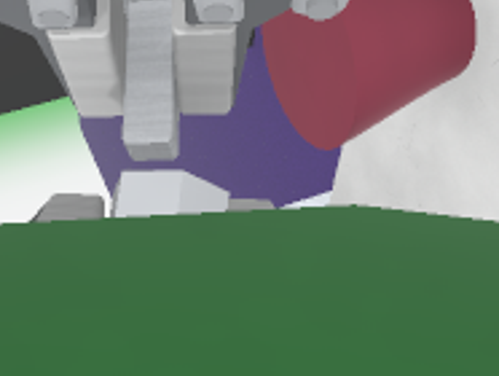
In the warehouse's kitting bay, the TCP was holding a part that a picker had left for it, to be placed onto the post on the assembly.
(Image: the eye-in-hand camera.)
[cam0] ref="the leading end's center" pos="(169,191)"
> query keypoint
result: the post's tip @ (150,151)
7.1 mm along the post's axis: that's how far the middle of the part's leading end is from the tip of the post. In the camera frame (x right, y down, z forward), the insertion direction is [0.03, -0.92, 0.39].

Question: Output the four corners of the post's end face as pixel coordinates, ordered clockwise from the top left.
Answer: (126,143), (168,141), (174,159), (134,161)

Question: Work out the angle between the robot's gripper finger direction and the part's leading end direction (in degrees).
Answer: 58°

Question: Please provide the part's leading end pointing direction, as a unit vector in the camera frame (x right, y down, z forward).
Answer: [0.15, -0.92, 0.36]

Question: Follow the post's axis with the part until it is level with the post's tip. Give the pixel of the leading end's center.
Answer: (170,156)

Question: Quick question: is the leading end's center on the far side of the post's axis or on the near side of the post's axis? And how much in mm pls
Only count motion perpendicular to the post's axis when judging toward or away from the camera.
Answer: far side, 1.9 mm

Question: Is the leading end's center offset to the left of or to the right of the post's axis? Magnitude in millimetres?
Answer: right, 3.7 mm

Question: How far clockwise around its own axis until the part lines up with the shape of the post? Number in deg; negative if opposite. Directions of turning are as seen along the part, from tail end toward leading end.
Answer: 10

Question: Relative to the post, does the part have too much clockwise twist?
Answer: No.

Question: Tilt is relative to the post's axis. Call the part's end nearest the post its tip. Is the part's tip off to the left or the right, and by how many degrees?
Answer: The right, 7°

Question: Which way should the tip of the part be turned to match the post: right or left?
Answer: Left
